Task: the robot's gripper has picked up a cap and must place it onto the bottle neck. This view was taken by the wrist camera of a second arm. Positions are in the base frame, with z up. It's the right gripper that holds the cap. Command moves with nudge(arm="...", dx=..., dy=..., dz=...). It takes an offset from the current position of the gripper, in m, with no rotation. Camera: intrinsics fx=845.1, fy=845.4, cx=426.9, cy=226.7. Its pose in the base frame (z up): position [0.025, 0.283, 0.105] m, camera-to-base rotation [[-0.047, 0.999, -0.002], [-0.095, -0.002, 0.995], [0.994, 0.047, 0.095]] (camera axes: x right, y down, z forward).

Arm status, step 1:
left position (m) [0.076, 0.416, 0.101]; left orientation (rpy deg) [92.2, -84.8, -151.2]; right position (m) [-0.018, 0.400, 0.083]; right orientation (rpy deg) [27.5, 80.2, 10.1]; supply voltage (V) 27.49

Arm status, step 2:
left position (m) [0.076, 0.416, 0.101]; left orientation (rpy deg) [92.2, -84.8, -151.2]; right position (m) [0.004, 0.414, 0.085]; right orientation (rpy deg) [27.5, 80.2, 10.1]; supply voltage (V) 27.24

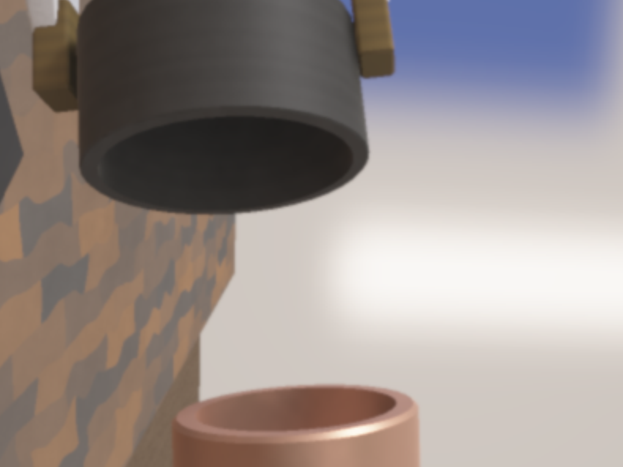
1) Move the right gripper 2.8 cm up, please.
nudge(arm="right", dx=0.000, dy=0.000, dz=0.028)
